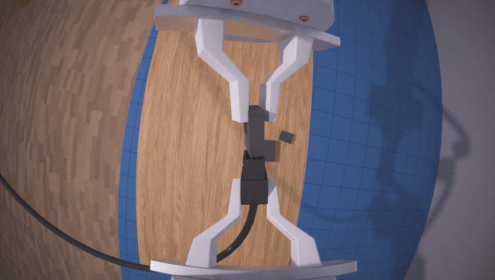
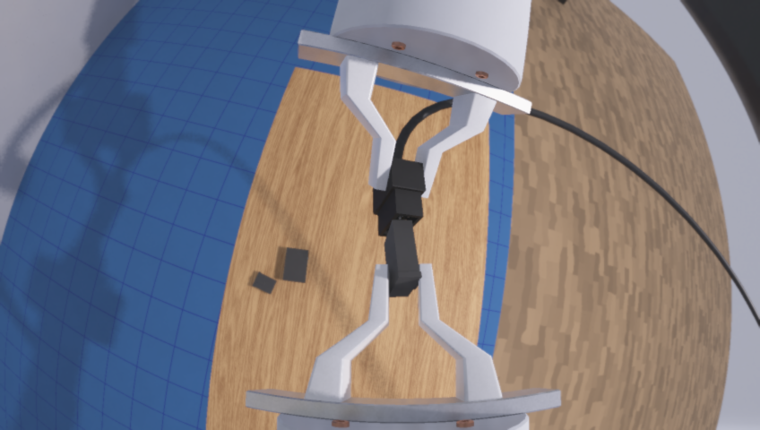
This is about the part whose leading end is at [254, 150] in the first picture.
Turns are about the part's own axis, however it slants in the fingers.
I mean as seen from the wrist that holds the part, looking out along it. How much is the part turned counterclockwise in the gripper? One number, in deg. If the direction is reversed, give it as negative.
-13
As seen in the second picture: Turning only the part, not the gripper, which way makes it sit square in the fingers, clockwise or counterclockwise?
Counterclockwise
